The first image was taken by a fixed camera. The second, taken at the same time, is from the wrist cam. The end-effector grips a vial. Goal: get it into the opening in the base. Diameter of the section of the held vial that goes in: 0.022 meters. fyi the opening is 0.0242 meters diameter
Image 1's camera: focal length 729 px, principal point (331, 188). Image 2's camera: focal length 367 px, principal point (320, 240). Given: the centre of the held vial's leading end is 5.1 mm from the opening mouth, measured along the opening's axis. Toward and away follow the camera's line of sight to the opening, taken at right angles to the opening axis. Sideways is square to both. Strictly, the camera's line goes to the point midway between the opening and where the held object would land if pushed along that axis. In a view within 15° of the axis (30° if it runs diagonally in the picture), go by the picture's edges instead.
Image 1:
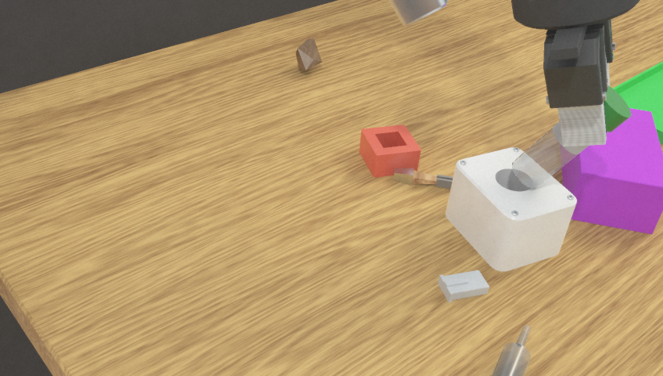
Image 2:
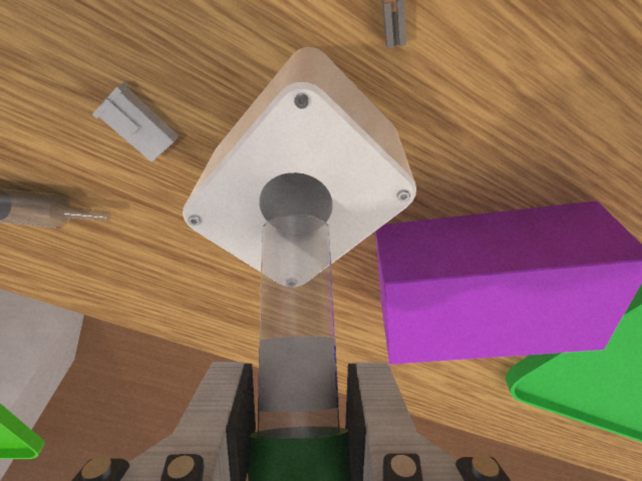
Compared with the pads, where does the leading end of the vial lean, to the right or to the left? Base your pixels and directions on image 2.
Left

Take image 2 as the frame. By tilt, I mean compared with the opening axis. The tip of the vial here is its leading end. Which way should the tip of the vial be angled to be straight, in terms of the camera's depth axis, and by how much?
Away from the camera, 29°

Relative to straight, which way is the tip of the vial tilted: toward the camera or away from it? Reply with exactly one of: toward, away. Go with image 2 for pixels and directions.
toward

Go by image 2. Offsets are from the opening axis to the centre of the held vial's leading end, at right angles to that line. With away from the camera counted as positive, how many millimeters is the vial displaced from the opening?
5.0 mm

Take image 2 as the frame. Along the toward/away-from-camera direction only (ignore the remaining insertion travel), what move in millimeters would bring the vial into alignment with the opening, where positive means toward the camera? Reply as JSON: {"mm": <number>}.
{"mm": 5.0}

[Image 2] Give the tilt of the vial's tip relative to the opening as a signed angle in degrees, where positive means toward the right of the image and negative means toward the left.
-7°

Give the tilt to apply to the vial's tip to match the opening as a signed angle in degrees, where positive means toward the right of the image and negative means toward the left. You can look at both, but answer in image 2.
+7°
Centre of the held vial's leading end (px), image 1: (524, 175)
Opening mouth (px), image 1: (514, 179)
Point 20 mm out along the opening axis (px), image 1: (521, 153)
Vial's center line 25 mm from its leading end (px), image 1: (553, 151)
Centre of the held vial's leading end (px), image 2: (295, 227)
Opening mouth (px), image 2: (296, 205)
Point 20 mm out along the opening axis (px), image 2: (290, 244)
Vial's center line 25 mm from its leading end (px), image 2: (296, 303)
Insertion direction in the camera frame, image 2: [0.02, -0.63, 0.77]
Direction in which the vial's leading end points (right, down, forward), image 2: [-0.04, -0.93, 0.35]
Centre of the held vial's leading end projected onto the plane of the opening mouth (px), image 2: (296, 218)
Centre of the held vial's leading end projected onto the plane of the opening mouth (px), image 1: (522, 181)
